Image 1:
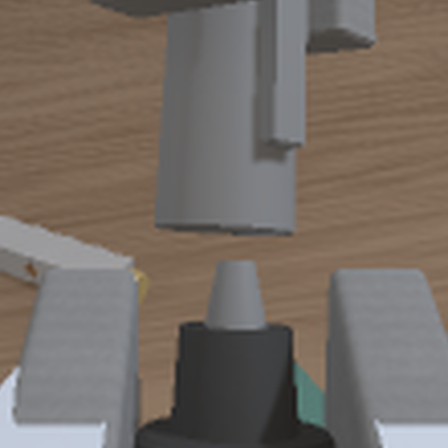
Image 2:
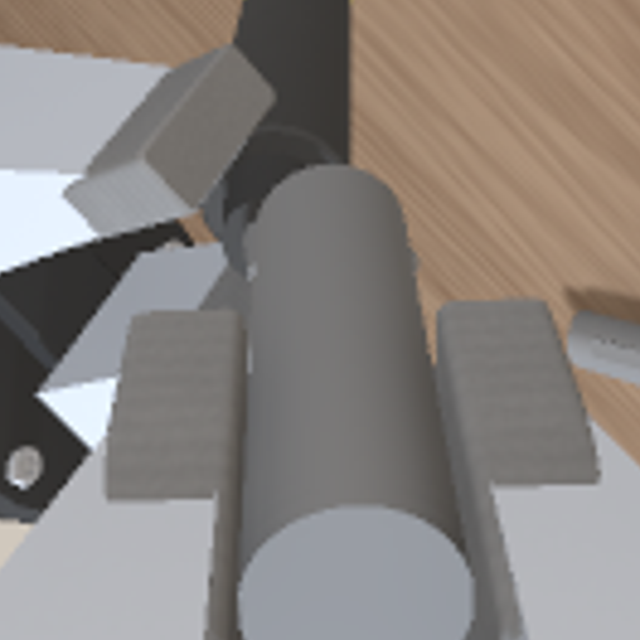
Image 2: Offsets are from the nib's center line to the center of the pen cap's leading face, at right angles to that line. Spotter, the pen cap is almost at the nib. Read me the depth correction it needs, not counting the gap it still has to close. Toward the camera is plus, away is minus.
-7 mm
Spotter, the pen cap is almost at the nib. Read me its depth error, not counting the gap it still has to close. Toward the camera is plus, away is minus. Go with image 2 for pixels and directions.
+7 mm
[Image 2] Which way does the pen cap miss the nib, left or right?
right
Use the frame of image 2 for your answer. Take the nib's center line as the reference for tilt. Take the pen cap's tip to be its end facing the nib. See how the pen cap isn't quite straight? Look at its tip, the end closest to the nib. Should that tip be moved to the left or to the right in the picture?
Right
